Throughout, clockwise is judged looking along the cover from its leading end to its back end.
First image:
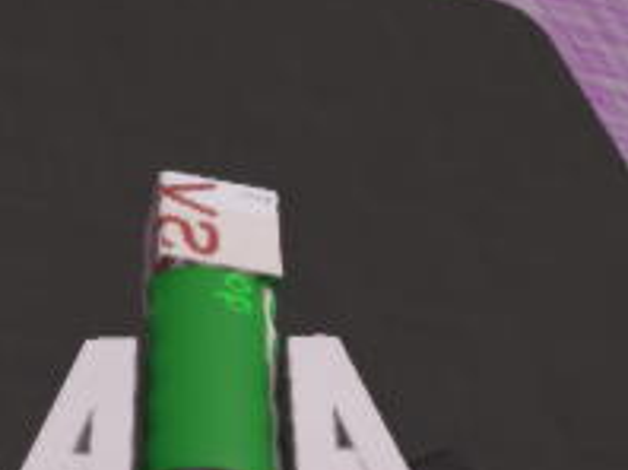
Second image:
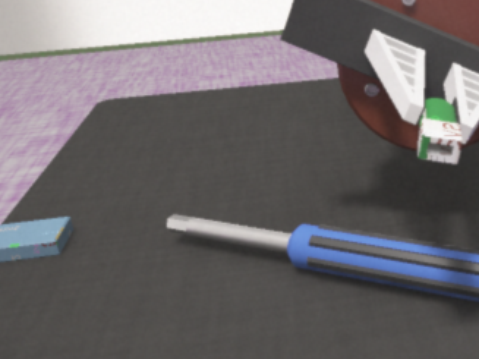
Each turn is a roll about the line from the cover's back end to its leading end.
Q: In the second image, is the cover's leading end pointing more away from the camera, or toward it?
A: Toward
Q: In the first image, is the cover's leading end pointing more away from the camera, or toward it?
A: Away
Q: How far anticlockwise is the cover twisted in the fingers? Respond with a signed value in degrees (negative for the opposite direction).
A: +14
